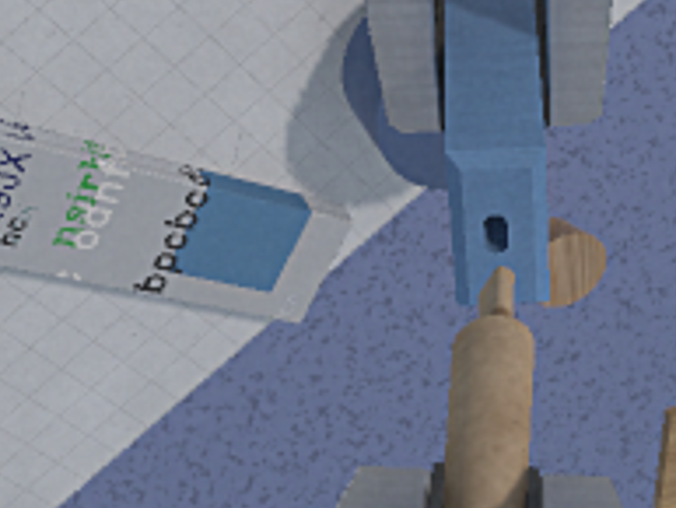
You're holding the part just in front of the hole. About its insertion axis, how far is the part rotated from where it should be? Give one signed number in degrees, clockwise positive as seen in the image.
+28.8°
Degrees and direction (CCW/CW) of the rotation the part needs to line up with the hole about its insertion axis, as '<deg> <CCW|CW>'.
28.8 CCW
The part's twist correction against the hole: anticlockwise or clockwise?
The twist correction is anticlockwise.
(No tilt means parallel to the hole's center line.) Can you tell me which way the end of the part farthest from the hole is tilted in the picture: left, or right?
Left
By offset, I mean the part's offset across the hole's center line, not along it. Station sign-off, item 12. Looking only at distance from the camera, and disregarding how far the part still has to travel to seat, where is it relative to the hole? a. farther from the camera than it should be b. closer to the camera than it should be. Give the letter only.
b
